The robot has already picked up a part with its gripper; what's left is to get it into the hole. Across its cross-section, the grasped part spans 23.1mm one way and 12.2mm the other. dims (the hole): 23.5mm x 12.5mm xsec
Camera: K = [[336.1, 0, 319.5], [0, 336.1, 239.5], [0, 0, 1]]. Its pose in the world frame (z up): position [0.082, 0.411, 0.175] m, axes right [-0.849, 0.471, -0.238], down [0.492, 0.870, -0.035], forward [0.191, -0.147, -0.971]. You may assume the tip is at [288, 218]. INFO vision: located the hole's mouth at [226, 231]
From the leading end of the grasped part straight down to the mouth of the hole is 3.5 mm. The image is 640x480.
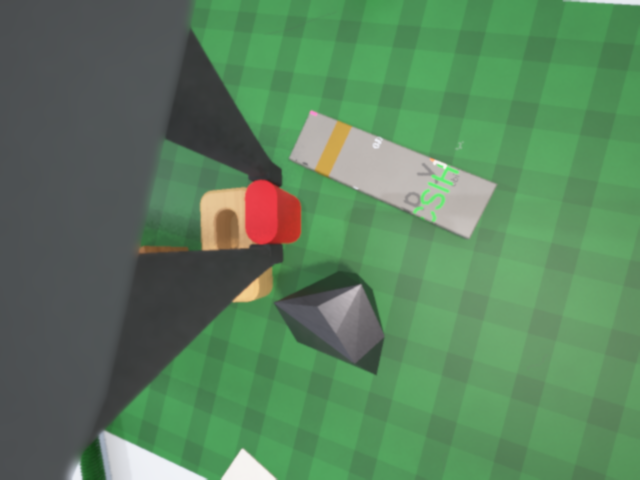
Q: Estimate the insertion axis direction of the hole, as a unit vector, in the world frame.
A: [0.00, 0.00, -1.00]

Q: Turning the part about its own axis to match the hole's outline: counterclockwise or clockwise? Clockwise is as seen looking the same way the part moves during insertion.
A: counterclockwise

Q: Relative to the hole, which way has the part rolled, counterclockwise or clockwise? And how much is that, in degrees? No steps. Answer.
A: clockwise, 2.5°

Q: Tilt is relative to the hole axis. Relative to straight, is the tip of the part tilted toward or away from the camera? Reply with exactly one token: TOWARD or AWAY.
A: AWAY

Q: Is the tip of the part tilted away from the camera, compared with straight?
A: Yes

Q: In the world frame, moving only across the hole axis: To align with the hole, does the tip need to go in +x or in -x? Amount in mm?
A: +x, 32.7 mm

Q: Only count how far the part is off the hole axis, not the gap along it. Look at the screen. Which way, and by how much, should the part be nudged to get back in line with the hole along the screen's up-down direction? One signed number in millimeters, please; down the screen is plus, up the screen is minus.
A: +11.6 mm

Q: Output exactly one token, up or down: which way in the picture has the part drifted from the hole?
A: up

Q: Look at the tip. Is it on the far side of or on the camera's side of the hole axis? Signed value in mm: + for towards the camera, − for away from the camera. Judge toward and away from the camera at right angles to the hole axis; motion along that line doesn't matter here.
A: 32.9

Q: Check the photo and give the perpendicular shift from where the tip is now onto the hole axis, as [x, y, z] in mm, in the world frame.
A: [32.7, -12.0, 0.0]

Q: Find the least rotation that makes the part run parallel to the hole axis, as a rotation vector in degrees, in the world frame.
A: [4, 3, 0]

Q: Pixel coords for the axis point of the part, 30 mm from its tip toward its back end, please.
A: [268, 213]

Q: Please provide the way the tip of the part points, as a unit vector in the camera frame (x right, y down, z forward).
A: [0.17, 0.00, 0.99]

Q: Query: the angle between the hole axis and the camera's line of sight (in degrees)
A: 29.5°

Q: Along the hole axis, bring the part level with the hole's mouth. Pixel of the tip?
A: [290, 219]

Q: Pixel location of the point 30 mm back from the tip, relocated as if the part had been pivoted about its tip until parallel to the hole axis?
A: [263, 211]

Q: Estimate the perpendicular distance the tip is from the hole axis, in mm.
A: 34.9 mm
